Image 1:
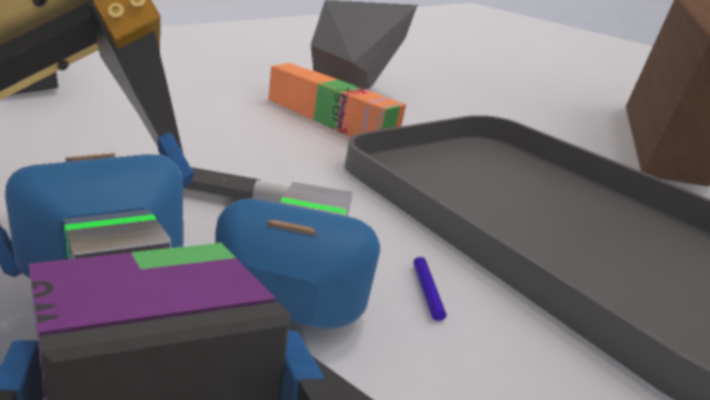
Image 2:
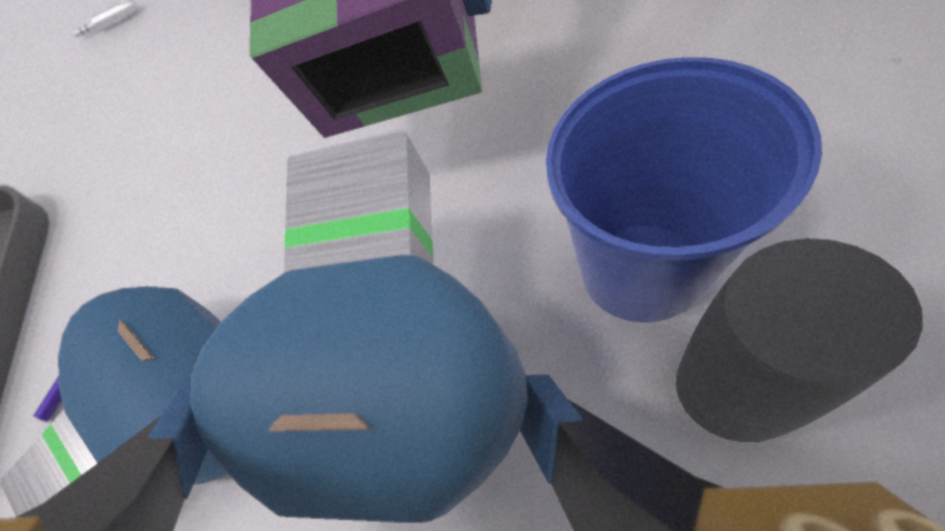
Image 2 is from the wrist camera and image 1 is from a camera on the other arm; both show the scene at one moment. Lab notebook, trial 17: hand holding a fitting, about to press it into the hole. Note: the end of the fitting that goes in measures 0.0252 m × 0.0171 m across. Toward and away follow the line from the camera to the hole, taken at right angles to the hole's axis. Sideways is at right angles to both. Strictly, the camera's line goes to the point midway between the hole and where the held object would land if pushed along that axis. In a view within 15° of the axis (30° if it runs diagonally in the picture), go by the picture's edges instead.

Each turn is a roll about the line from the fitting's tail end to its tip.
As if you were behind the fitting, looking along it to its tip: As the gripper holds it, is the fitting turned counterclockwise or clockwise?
Counterclockwise

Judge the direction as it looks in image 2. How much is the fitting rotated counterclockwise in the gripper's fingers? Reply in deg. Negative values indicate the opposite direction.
21.8
